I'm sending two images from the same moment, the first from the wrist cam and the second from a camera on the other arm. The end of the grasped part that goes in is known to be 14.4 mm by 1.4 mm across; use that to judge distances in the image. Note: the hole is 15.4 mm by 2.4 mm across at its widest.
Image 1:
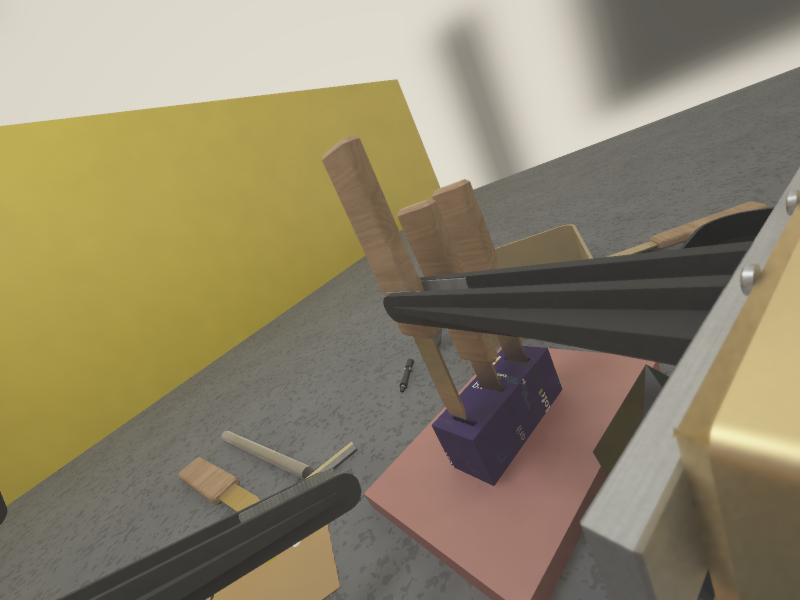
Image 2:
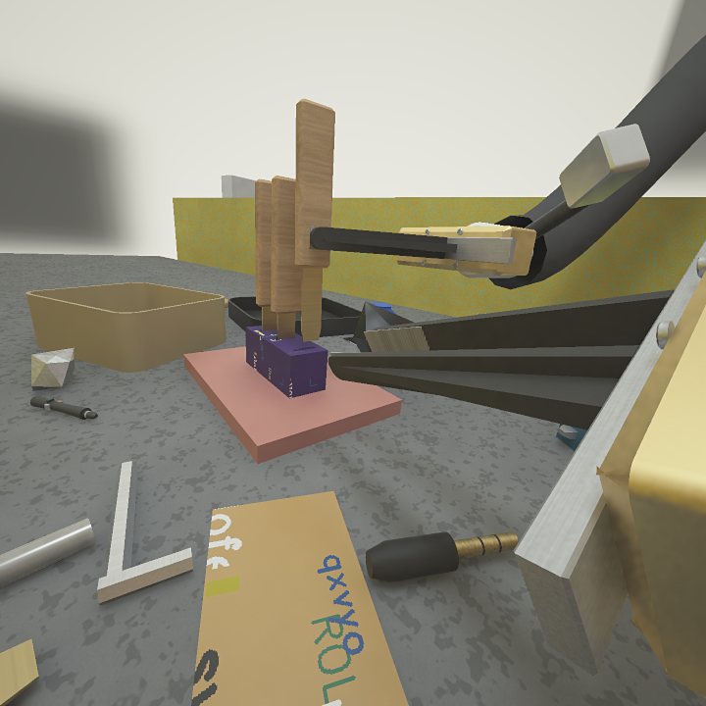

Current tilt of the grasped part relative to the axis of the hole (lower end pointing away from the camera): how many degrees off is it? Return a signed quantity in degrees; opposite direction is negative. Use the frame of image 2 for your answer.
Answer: -1
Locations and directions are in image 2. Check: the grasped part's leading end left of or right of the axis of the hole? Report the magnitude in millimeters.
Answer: 4.4 mm right
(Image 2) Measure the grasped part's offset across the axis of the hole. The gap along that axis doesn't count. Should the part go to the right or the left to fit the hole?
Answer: It should go to the left.
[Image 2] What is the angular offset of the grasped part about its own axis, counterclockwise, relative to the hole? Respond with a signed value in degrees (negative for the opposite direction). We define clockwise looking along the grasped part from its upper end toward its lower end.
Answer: -3
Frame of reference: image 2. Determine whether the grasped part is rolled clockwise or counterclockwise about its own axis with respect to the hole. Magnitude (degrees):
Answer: 3° clockwise
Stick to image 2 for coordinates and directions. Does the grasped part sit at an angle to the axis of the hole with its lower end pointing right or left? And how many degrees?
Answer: 1° right
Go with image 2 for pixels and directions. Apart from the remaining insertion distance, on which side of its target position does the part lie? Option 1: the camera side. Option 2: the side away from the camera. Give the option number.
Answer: 1
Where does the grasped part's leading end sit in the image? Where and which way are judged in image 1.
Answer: (458, 416)
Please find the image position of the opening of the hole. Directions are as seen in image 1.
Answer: (463, 419)
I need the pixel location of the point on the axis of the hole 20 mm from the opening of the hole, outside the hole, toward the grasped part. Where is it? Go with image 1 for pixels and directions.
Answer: (449, 389)
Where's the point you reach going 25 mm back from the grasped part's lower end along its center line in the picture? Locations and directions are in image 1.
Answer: (440, 375)
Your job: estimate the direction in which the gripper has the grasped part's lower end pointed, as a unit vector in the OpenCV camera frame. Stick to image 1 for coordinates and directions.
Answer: [0.39, 0.88, 0.27]
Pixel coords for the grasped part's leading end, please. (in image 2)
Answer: (310, 340)
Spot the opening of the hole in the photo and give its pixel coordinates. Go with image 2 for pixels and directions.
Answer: (304, 348)
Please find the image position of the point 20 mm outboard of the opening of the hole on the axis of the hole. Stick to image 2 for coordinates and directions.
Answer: (305, 320)
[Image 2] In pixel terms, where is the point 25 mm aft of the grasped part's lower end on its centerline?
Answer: (311, 304)
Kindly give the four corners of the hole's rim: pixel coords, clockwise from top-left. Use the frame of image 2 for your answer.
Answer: (293, 349), (312, 346), (314, 347), (295, 350)
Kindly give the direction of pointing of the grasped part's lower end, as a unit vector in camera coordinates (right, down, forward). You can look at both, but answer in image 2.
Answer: [-0.06, 0.95, 0.30]
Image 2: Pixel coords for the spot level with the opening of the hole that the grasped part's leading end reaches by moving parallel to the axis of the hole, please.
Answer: (310, 349)
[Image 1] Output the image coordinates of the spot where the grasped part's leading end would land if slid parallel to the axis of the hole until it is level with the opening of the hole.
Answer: (463, 426)
